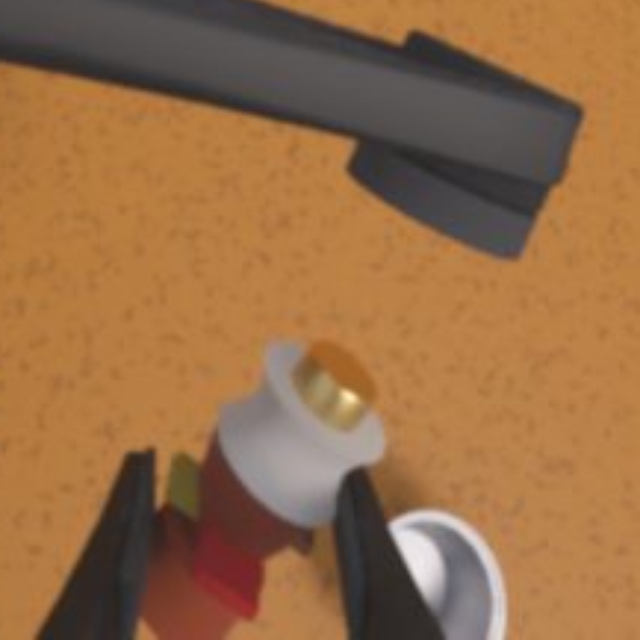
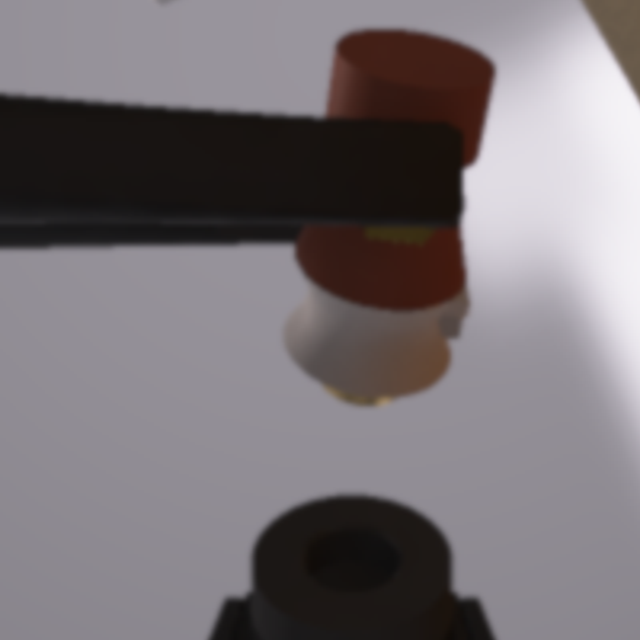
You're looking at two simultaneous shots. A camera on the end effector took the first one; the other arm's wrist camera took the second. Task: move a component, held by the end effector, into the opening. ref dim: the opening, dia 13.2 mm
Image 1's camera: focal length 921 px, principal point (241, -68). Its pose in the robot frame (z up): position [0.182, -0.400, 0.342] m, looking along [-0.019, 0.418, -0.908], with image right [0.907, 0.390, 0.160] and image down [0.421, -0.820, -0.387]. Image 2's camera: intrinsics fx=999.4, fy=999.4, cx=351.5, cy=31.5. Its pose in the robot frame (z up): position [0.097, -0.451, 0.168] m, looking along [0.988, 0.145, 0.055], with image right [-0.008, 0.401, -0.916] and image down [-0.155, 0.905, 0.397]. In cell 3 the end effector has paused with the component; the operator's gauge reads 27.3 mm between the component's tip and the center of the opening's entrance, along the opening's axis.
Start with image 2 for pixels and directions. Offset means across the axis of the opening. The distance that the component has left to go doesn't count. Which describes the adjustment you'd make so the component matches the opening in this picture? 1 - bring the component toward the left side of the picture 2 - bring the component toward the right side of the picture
1
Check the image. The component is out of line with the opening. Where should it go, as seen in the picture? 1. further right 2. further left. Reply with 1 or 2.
2
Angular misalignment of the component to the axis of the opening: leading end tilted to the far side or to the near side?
Far side
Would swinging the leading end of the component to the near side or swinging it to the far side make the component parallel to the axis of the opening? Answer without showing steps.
Near side
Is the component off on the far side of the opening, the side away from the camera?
No
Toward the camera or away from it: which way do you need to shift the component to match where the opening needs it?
Away
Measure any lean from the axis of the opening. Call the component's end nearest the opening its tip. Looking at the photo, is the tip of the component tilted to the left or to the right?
To the left.
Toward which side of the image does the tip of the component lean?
Left
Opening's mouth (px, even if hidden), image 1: (430, 210)
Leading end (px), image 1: (345, 370)
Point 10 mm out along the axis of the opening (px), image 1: (402, 271)
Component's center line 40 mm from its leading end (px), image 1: (197, 563)
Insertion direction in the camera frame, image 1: [0.42, -0.91, 0.02]
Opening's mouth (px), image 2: (352, 556)
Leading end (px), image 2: (361, 376)
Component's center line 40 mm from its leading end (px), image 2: (407, 103)
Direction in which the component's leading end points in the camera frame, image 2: [-0.14, 0.94, 0.32]
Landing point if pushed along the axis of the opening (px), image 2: (360, 562)
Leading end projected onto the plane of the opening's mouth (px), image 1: (421, 205)
